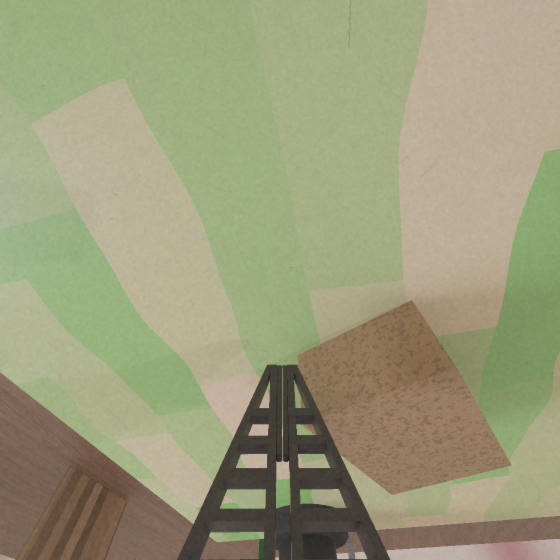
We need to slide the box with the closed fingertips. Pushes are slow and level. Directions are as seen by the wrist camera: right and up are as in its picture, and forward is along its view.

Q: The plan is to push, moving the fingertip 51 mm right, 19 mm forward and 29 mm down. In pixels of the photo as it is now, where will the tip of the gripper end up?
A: (381, 412)

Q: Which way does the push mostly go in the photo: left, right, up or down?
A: right

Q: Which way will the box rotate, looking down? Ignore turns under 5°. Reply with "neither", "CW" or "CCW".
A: neither
